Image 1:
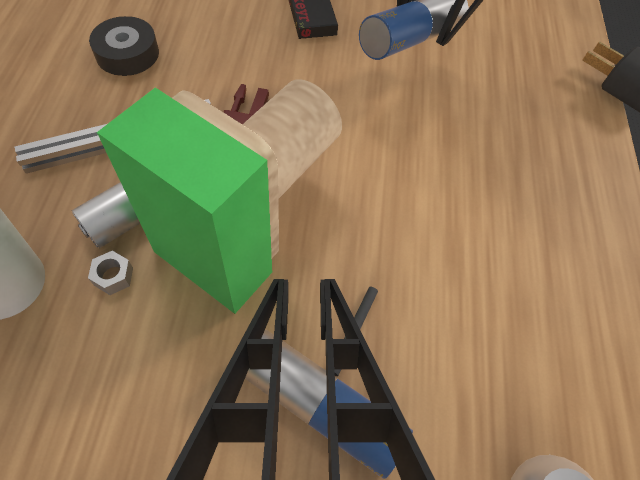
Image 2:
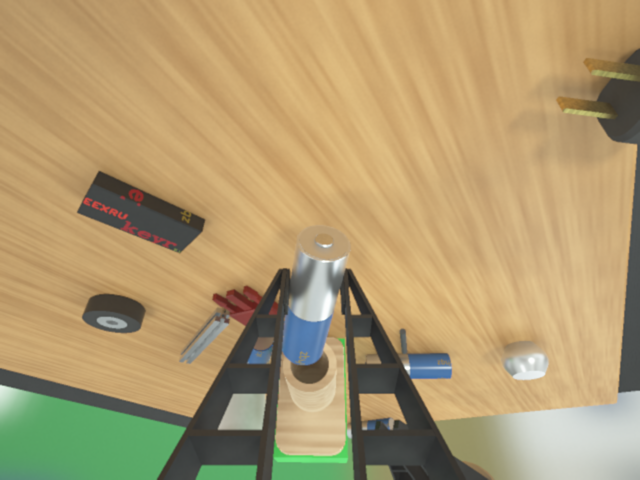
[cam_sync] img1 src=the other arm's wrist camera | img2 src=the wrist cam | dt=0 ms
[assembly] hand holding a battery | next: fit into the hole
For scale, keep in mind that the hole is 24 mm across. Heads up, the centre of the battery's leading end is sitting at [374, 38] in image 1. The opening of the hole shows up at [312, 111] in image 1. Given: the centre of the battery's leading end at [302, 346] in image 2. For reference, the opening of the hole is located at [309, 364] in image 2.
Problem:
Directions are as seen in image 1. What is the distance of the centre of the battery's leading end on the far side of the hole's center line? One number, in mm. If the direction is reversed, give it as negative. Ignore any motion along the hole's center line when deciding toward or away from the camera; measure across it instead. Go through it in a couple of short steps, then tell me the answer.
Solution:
Image 1: tip at [374, 38], hole at [312, 111]
Image 2: tip at [302, 346], hole at [309, 364]
Let g be the gap along the axis, d the offset away from image 1's camera, and s the offset downward in image 1
s ≈ -4.8 mm
In image 1 it looks 46.0 mm out along the axis: 0.82 g - 0.57 d - 0.01 s = 46.0
In image 2 it looks 8.8 mm out along the axis: 0.31 g + 0.9 d + 0.31 s = 8.8
Solving: g = 51.6 mm, d = -6.4 mm
=> -6.4
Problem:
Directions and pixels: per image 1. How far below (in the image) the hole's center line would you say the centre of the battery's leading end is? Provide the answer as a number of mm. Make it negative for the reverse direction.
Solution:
-4.8
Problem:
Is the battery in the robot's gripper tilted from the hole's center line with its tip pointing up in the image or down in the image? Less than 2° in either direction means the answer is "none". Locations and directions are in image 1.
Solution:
up
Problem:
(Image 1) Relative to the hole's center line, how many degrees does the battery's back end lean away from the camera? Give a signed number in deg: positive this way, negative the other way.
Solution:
7
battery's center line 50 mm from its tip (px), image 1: [432, 16]
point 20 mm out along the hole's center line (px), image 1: [337, 87]
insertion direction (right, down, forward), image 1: [-0.60, 0.68, -0.41]
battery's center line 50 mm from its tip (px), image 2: [316, 277]
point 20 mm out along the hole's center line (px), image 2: [308, 352]
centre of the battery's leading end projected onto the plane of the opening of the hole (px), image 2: [307, 377]
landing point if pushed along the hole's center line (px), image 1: [311, 97]
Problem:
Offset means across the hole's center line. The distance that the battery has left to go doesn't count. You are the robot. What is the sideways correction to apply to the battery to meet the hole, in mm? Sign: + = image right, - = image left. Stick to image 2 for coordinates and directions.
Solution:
+2.5 mm
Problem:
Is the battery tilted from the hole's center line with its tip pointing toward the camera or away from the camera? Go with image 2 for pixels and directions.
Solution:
toward
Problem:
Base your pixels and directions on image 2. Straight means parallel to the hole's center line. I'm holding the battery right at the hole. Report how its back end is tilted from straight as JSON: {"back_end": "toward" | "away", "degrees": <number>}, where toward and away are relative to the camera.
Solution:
{"back_end": "away", "degrees": 11}
